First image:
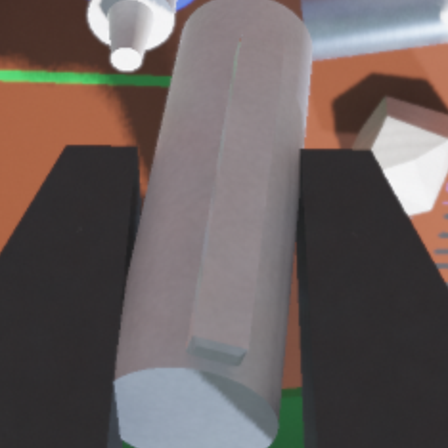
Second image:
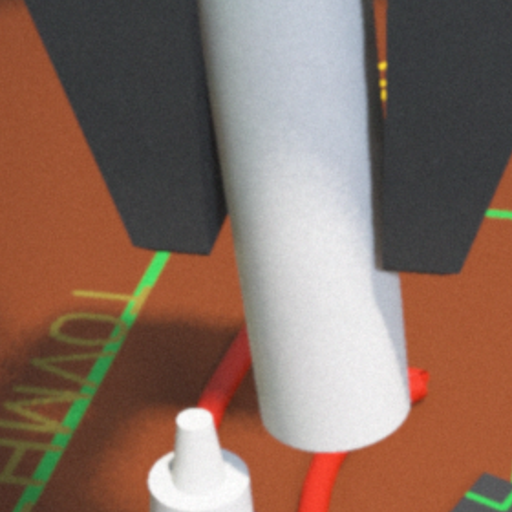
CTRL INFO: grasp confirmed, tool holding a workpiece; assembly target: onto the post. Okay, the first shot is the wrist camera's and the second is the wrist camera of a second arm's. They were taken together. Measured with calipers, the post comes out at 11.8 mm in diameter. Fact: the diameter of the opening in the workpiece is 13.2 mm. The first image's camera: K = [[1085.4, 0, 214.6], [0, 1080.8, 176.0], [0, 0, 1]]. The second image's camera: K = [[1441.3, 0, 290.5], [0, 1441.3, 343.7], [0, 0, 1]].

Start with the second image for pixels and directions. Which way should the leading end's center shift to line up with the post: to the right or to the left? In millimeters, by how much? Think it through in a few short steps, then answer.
Leading end at x=335, y=407, post at x=194, y=419
Gap along the axis ≈ 0.9 mm
Pushed straight on, it lands at x=335, y=414
Its miss has a component of 141.4 px to the right
Scale that way ≈ 9.63 px/mm
Offset = 141.4 / 9.63 = 14.7 mm
=> 14.7 mm left
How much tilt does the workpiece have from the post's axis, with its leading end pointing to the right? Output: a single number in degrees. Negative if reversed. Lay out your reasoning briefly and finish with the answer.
Leading end at x=335, y=407
30 mm back along its center line: x=302, y=146
If it were straight, that would be at x=334, y=147
The difference has a component of 31.4 px to the left
At about 10.87 px/mm, that's 31.4 / 10.87 = 2.9 mm
Its back end leans asin(2.9 / 30) = 6° that way, so its leading end points to the right
=> 6
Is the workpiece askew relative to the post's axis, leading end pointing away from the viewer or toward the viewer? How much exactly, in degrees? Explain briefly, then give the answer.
If it were straight, the workpiece would be seen about 53° from end-on
It's seen about 54° from end-on
Its back end leans 54 - 53 = 1° away from the viewer, so its leading end points toward the viewer
=> 1° toward
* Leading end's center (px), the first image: x=246, y=46
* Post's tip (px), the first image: x=126, y=59
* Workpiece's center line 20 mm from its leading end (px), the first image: x=227, y=168
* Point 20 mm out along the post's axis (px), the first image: x=112, y=181
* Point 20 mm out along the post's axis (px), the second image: x=182, y=254
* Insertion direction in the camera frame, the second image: [0.02, 0.82, 0.57]
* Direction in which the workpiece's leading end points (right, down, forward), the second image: [0.12, 0.83, 0.55]
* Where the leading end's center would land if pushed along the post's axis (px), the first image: x=246, y=41
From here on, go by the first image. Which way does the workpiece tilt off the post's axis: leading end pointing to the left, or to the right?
Right
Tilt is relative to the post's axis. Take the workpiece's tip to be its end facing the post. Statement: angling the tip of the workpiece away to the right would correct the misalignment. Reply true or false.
false
